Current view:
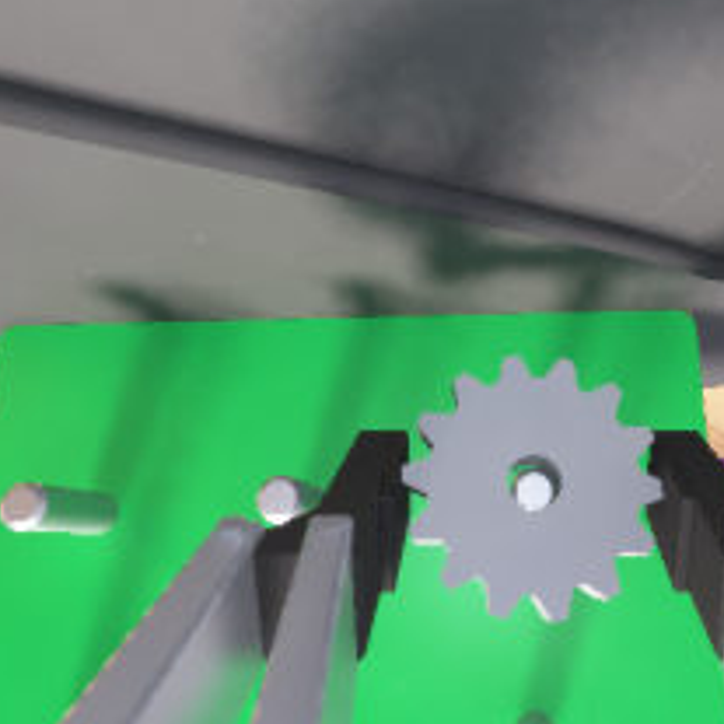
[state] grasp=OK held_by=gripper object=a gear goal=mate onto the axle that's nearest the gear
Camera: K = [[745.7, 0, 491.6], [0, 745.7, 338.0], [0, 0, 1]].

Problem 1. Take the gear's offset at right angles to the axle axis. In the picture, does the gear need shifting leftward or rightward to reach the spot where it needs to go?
It needs shifting rightward.

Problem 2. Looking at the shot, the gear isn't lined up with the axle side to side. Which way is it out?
Left

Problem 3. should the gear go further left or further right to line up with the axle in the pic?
further right
